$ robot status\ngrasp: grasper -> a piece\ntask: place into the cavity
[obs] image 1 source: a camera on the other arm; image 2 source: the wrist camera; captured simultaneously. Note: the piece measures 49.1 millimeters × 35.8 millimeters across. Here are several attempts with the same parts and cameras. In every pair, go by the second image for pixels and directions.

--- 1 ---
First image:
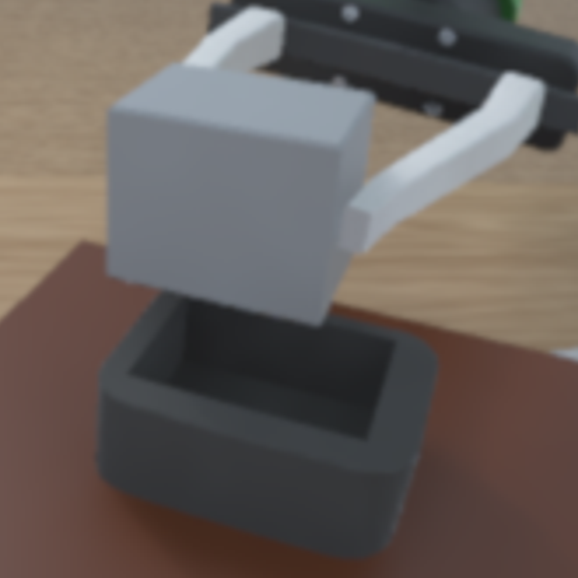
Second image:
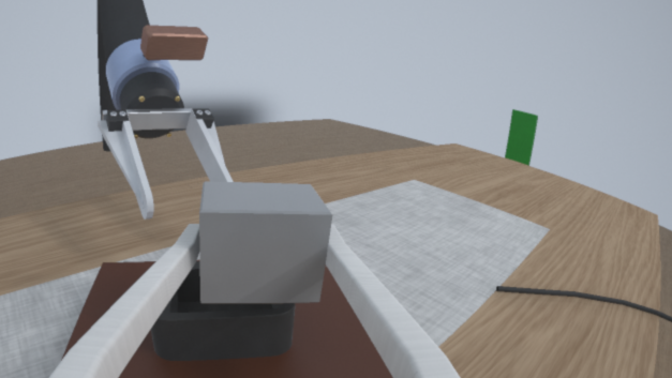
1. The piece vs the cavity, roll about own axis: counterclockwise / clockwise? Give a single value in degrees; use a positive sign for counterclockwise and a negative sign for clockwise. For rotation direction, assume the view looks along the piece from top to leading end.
-1

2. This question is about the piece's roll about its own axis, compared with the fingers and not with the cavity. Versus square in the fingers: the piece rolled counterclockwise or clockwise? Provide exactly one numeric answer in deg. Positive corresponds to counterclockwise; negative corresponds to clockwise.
7

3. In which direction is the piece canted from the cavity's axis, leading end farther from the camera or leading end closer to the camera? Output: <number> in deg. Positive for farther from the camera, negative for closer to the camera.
0

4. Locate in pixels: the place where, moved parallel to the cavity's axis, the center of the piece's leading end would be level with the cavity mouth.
[256, 303]

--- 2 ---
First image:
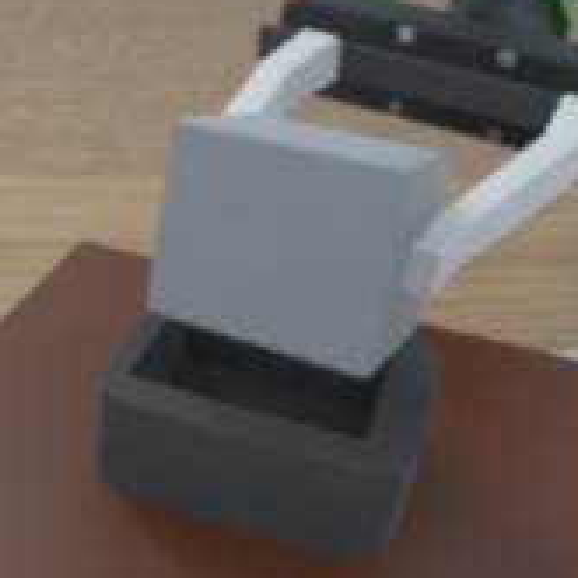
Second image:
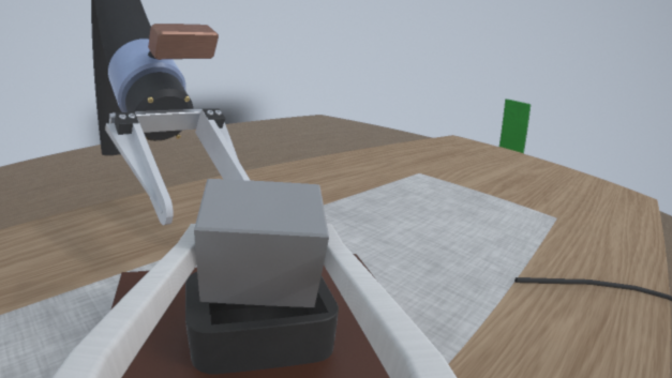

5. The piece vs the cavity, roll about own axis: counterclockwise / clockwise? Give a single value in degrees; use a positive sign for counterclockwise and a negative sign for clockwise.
-10

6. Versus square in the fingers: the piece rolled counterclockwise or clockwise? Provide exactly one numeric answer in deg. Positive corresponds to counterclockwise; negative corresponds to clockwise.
0

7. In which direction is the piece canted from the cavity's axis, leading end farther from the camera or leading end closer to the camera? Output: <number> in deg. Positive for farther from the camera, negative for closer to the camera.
14

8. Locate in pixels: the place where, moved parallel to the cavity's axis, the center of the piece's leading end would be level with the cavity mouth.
[258, 294]
